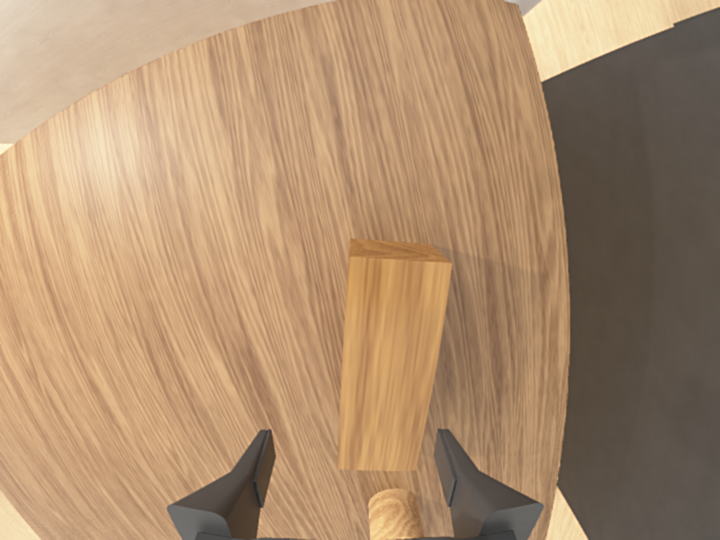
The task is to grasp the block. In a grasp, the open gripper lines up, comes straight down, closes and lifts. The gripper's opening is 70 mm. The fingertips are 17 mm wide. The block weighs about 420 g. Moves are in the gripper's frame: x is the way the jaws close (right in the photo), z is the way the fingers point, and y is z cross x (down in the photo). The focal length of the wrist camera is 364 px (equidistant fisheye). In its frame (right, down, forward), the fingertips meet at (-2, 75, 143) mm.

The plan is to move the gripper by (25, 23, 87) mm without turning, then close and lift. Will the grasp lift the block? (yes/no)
no

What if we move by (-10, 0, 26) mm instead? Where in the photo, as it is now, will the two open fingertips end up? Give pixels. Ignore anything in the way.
(263, 408) and (405, 410)

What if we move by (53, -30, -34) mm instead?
(413, 445) and (598, 419)

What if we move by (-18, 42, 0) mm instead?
(250, 499) and (390, 504)

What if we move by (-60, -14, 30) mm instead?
(171, 373) and (301, 382)
